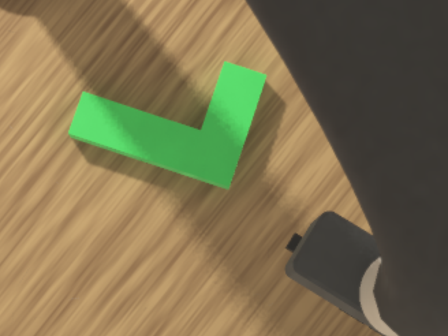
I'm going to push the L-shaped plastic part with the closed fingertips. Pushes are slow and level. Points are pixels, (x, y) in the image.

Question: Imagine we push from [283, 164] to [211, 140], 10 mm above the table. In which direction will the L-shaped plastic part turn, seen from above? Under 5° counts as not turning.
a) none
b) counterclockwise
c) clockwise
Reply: a
